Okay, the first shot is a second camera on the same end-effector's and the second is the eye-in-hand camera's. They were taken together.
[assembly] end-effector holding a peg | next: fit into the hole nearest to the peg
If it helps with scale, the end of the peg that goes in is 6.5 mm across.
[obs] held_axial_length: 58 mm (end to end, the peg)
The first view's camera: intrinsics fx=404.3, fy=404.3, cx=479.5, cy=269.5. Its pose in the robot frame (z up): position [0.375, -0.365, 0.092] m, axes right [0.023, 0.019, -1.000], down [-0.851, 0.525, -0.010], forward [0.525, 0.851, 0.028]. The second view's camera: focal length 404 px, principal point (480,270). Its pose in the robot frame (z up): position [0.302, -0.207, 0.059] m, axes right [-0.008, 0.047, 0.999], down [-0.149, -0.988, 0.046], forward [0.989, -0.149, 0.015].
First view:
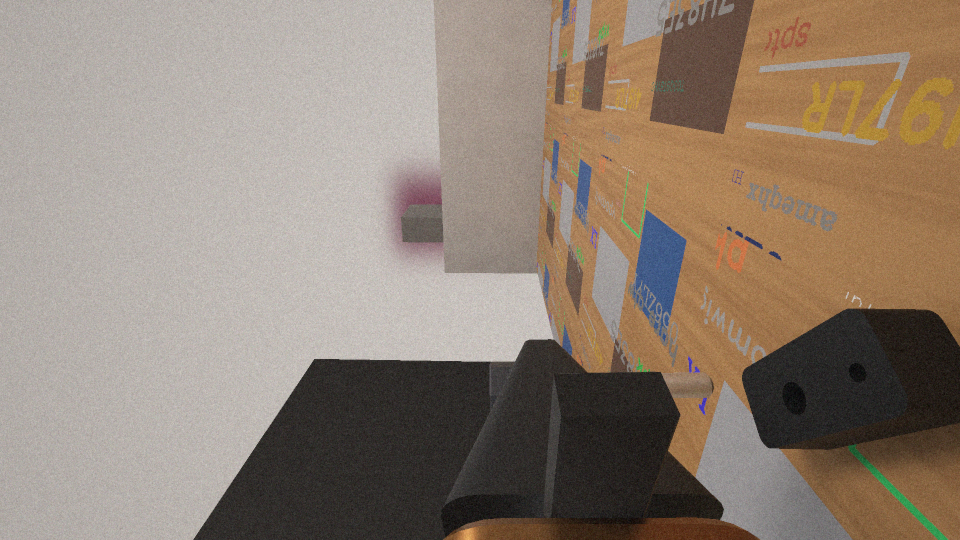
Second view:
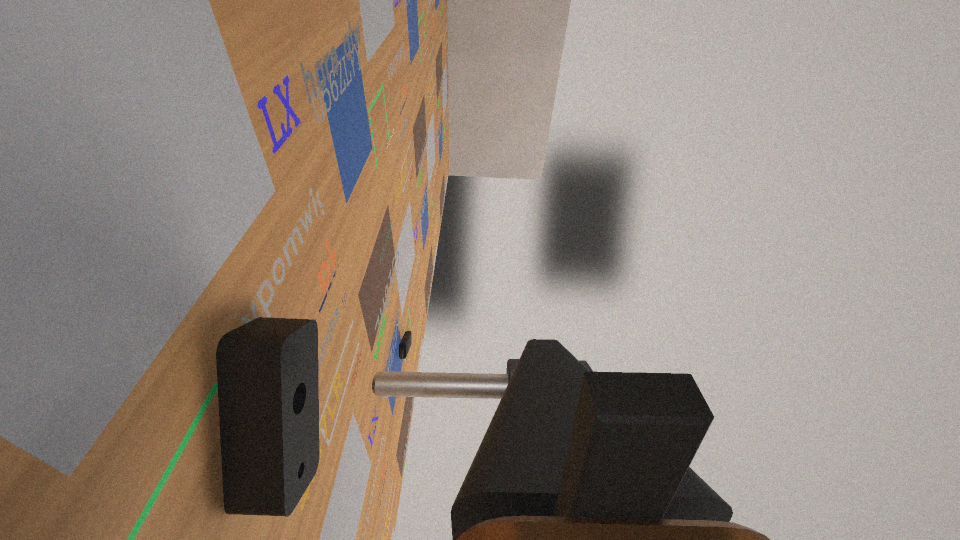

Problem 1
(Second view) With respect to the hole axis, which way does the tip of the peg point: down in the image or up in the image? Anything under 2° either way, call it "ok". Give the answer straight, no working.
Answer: ok
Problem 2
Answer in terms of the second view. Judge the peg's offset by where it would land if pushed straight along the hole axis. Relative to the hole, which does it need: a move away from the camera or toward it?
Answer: toward
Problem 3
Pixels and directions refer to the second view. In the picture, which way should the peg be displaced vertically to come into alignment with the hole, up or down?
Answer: Down
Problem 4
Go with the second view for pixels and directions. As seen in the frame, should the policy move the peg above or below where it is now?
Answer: Below
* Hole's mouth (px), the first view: (793,398)
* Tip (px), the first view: (709,384)
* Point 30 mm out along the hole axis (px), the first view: (673,395)
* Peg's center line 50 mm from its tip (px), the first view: (521,387)
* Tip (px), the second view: (374,383)
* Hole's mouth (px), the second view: (299,398)
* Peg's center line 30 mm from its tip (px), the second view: (484,385)
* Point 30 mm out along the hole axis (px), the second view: (413,403)
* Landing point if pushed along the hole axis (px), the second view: (305,380)
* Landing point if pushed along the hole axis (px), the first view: (780,386)
